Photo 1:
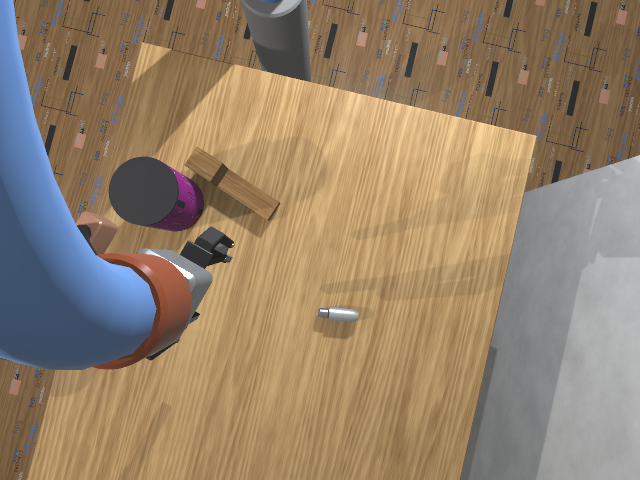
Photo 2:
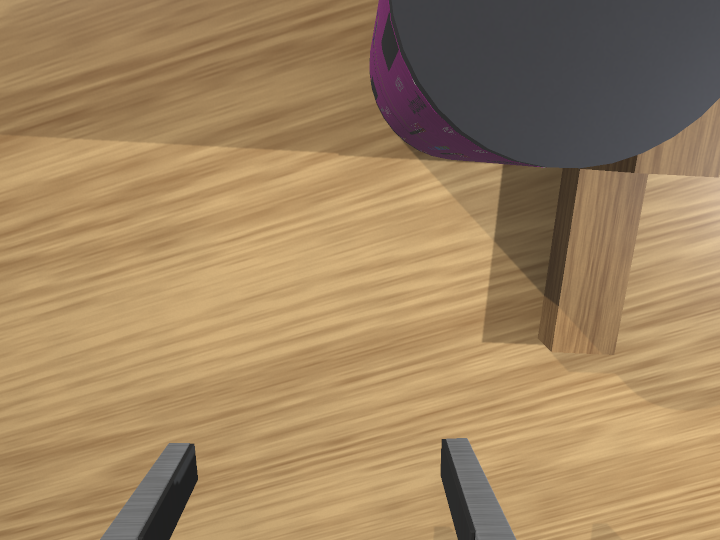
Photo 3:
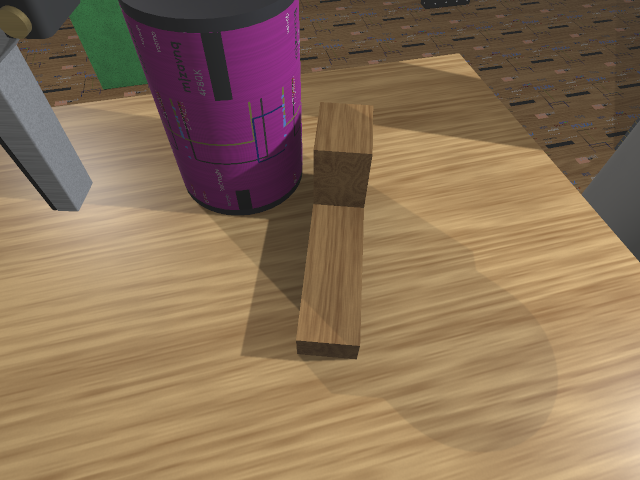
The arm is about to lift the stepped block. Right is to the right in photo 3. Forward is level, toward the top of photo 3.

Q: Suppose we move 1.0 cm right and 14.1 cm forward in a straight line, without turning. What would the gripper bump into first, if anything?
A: The can
